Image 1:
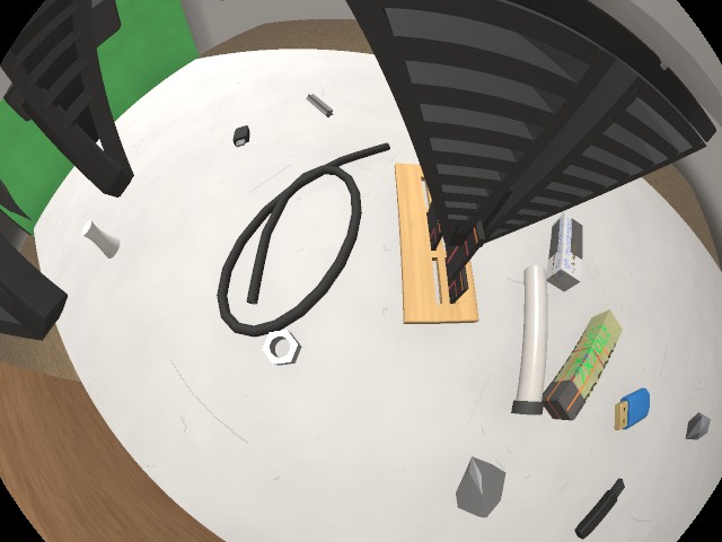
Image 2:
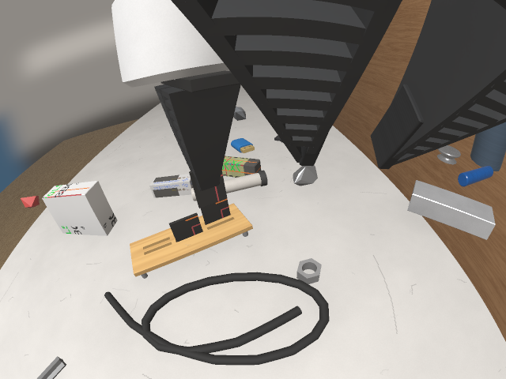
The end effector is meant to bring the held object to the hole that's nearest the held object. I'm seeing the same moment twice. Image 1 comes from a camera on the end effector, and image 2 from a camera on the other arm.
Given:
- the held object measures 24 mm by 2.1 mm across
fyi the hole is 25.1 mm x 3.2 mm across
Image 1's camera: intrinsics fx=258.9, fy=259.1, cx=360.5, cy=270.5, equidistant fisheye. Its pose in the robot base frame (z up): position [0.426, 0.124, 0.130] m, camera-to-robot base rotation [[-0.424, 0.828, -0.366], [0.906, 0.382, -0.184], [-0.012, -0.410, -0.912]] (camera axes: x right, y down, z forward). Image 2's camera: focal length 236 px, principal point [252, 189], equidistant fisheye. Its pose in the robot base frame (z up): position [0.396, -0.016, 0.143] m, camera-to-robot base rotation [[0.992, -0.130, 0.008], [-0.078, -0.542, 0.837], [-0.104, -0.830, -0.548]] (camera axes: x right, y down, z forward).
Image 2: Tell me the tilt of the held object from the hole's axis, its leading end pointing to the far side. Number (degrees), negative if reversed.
0

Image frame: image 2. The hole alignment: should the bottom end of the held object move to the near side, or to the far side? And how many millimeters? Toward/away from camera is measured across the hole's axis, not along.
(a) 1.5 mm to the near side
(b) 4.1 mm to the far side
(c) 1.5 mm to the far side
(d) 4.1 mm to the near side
c
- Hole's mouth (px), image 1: [437, 279]
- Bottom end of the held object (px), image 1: [448, 253]
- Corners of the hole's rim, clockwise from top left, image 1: [431, 257], [437, 257], [442, 303], [436, 303]
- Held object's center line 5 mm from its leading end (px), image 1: [451, 247]
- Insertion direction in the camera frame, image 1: [0.01, 0.41, 0.91]
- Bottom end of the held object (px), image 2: [213, 202]
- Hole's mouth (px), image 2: [220, 223]
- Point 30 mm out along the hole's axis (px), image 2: [213, 194]
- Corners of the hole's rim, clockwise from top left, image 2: [206, 227], [233, 216], [234, 218], [207, 229]
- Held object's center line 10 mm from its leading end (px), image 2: [210, 192]
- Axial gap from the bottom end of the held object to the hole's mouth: 23.8 mm
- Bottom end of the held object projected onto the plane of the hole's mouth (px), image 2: [218, 224]
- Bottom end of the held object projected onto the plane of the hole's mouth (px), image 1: [434, 275]

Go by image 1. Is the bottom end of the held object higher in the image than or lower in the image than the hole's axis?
Higher

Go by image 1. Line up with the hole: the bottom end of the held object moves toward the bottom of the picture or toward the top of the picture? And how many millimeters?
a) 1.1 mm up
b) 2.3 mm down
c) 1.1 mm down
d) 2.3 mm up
b
